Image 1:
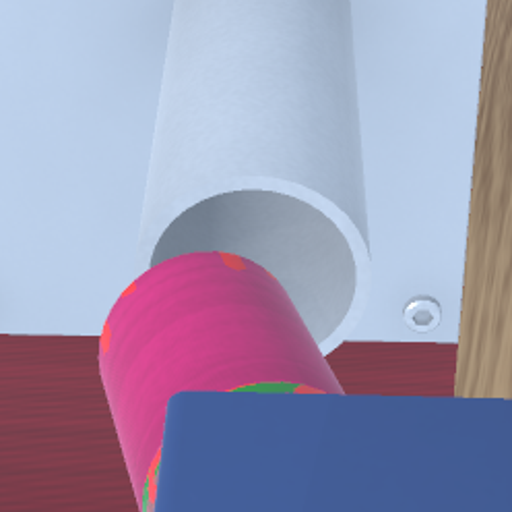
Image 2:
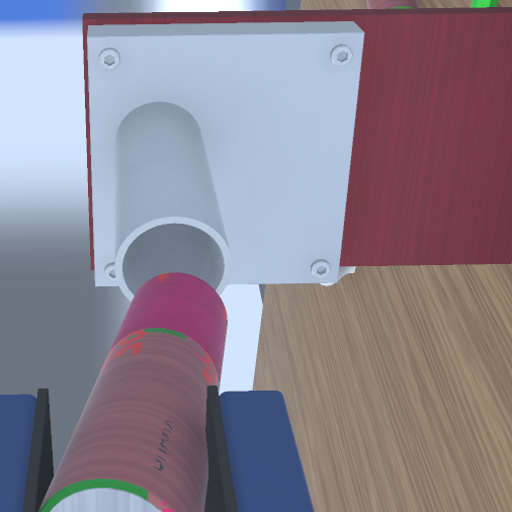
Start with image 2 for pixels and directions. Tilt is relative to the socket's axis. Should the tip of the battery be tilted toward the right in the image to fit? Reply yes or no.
no

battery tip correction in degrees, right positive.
-8.9

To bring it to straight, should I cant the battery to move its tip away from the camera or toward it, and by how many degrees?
Tip toward the camera, 14.9°

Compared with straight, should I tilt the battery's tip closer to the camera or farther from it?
Closer to the camera.

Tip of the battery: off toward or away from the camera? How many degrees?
Away, 14.9°

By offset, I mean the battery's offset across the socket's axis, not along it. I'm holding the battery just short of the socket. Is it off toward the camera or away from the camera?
It's off away from the camera.
